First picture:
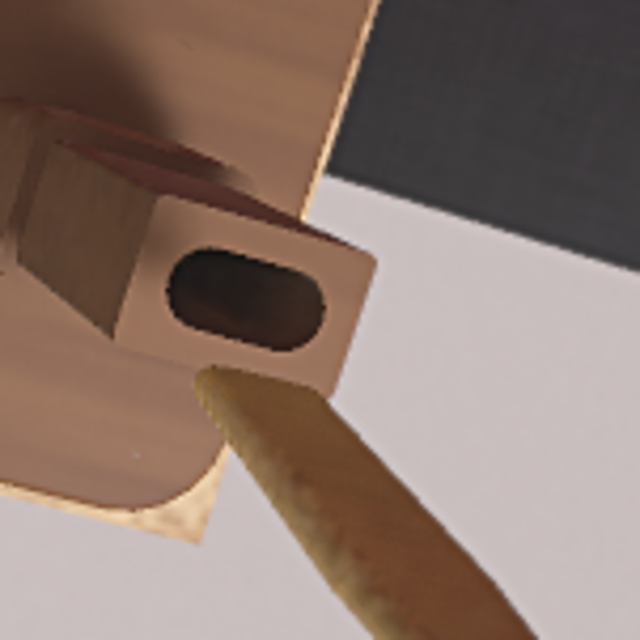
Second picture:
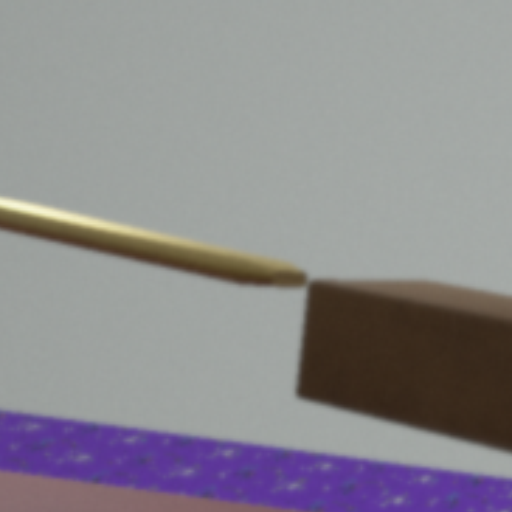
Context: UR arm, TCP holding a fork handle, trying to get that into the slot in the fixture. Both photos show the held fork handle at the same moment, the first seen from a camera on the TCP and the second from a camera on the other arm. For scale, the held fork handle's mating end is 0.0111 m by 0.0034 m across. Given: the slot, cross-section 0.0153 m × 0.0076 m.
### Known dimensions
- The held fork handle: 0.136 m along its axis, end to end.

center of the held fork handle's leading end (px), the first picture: (248, 384)
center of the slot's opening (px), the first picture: (246, 299)
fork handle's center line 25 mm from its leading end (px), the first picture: (319, 470)
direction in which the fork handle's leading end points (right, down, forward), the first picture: [0.00, -0.16, 0.99]
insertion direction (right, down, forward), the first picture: [-0.15, -0.16, 0.98]
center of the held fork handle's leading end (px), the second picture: (290, 279)
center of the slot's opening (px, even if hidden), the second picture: (369, 337)
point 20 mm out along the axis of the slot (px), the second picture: (256, 312)
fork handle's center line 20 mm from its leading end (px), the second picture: (167, 251)
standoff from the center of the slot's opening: 12 mm
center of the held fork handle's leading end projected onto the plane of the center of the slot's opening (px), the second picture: (359, 292)
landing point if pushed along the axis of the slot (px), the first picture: (202, 350)
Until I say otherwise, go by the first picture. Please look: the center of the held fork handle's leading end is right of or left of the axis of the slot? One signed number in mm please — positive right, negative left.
-4
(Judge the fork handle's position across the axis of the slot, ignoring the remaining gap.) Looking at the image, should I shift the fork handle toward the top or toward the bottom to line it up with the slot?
Shift it toward the top of the image.
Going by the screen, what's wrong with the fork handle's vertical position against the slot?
It's low
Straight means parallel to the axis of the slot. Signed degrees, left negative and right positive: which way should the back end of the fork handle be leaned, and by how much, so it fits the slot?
+8°
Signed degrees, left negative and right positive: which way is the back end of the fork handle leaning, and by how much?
-8°
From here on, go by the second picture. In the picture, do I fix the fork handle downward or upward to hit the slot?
Fix it downward in the picture.
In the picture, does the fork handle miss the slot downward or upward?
It misses upward in the picture.
